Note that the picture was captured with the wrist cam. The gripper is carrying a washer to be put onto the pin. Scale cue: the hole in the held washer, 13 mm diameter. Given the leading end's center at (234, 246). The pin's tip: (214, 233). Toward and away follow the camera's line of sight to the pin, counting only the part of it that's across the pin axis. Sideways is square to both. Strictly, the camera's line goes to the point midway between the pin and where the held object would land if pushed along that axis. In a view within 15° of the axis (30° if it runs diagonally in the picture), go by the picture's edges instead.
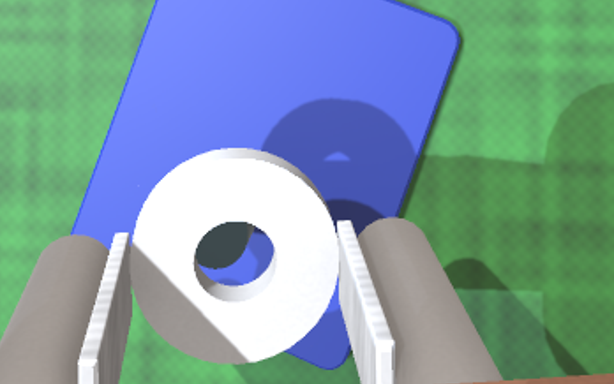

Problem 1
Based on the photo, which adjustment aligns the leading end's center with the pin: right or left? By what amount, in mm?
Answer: 4.0 mm left
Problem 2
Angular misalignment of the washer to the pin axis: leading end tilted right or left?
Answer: left
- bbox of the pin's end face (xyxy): [180, 198, 247, 269]
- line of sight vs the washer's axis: 26°
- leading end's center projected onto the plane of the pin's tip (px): (240, 235)
